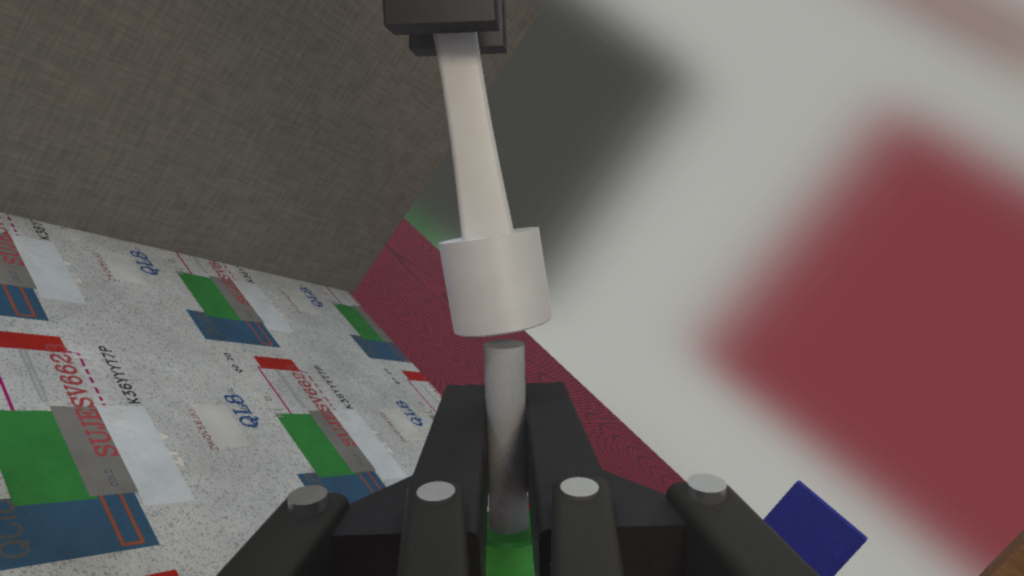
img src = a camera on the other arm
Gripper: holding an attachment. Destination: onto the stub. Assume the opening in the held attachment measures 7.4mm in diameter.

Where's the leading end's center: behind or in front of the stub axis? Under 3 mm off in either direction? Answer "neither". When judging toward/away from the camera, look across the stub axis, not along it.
behind
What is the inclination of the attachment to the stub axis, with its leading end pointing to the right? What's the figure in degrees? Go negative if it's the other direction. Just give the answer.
8
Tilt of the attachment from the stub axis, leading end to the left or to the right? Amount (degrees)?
right, 8 deg
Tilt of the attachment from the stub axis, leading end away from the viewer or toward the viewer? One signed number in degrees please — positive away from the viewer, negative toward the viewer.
-1
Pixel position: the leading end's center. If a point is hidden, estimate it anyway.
(503, 324)
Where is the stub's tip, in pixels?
(503, 344)
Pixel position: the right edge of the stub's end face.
(524, 343)
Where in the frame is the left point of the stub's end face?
(483, 344)
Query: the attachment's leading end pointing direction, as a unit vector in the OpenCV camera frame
[0.16, 0.98, 0.13]
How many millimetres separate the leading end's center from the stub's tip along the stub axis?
2.3 mm
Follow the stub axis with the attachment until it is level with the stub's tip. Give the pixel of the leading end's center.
(503, 338)
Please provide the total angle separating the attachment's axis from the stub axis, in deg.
8 deg
